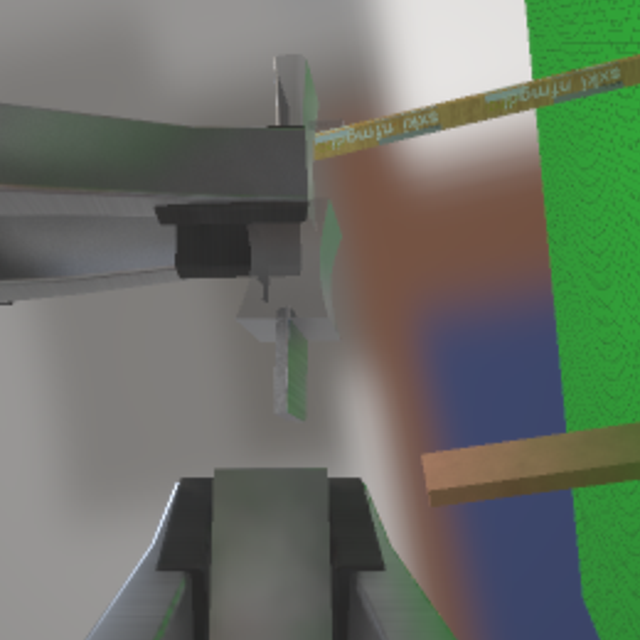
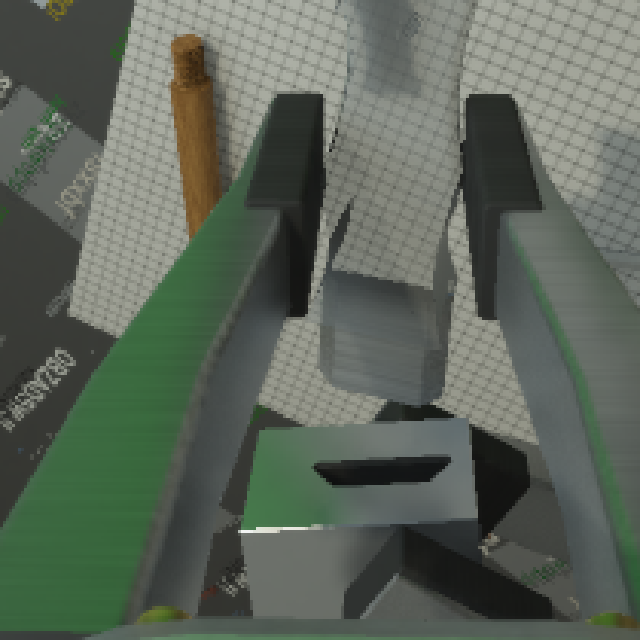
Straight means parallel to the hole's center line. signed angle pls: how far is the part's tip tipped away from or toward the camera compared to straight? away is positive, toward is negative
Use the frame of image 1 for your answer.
+9°
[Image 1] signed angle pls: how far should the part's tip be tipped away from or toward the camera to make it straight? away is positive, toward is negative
-9°
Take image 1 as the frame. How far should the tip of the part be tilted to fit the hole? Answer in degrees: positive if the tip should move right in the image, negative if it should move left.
+2°
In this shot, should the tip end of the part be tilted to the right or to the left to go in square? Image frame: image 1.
It should be tilted to the right.
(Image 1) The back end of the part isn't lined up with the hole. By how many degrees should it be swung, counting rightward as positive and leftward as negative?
-2°
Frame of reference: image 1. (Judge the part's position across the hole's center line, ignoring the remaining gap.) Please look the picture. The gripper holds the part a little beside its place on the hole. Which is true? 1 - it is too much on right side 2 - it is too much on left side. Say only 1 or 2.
1
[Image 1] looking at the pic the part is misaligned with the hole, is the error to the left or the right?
to the right
